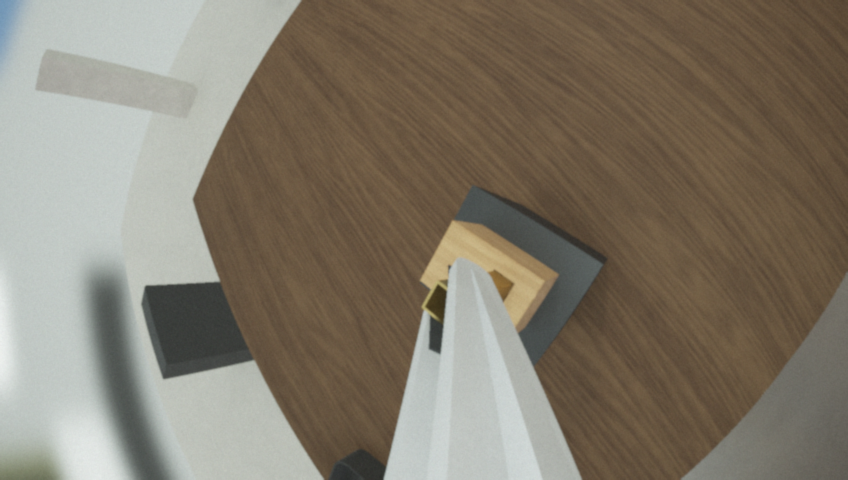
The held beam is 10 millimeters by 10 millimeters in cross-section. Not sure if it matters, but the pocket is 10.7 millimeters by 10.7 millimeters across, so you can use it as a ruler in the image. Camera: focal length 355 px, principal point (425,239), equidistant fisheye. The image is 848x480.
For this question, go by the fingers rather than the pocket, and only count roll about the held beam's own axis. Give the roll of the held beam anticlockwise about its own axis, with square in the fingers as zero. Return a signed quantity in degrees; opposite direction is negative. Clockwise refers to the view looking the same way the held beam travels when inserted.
3
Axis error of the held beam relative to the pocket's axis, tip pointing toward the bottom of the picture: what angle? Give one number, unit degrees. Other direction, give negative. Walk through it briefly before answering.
Tip at (497,287)
30 mm back along its center line: (467,296)
If it were straight, that would be at (467,296)
The difference has a component of 0.0 px toward the top of the picture
At about 3.04 px/mm, that's 0.0 / 3.04 = 0.0 mm
Its back end leans asin(0.0 / 30) = 0° that way
Answer: 0
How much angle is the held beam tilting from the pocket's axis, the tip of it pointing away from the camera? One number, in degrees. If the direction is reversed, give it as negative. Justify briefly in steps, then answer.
Tip at (497,287)
30 mm back along its center line: (467,296)
If it were straight, that would be at (467,296)
The difference has a component of 0.1 px nearer to the camera
At about 2.76 px/mm, that's 0.1 / 2.76 = 0.0 mm
Its back end leans asin(0.0 / 30) = 0° that way
Answer: 0
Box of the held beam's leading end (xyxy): [481, 270, 513, 304]
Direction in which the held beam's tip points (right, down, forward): [0.51, 0.02, 0.86]
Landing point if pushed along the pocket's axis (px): (497,287)
